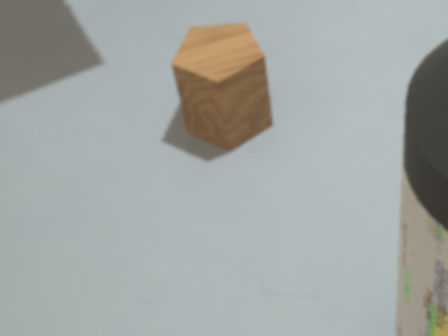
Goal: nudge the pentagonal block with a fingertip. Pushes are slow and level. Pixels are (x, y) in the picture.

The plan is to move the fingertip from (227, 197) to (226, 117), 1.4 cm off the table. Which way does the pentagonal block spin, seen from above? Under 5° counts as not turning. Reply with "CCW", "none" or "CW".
none
